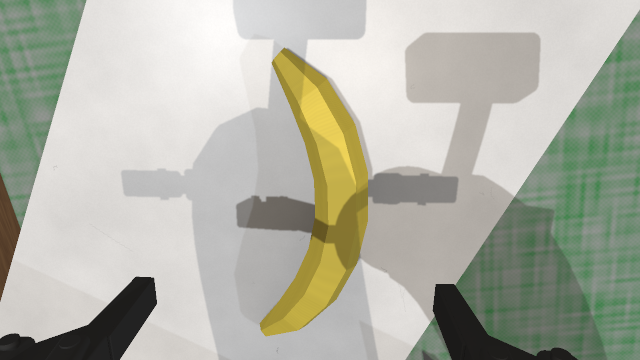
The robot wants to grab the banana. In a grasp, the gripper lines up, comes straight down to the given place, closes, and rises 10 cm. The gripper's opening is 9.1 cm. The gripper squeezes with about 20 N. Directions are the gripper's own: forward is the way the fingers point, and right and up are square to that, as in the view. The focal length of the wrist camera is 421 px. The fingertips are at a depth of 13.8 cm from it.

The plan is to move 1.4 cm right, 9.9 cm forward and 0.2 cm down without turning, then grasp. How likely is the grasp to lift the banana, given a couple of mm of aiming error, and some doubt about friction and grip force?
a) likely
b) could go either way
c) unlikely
a

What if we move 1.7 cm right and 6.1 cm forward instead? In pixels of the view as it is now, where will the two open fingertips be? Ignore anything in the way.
(244, 218) and (440, 223)

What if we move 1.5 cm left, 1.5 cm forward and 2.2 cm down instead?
(137, 319) and (378, 325)

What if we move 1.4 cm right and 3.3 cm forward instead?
(221, 246) and (448, 251)
